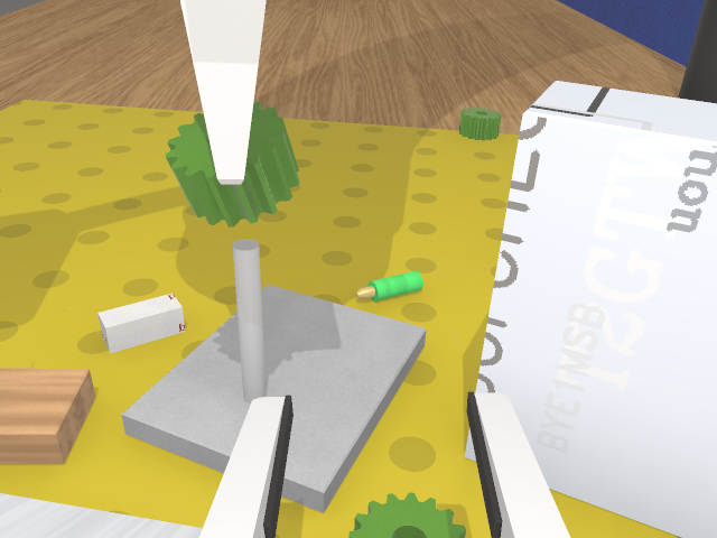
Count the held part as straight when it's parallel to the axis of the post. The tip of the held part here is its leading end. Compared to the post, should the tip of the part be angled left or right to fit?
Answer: Left.
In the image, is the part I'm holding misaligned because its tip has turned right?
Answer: Yes
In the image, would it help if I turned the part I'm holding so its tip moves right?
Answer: No
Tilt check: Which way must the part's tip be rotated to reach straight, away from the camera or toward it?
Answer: The tip must be rotated 16.4° toward the camera.
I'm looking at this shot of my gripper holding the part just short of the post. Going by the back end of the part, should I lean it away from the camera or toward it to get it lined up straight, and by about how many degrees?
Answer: Away from the camera, 16.4°
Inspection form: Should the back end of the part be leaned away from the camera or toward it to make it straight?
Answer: The back end should be leaned 16.4° away from the camera.
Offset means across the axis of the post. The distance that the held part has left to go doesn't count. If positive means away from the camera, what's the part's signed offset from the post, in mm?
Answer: -2.9 mm
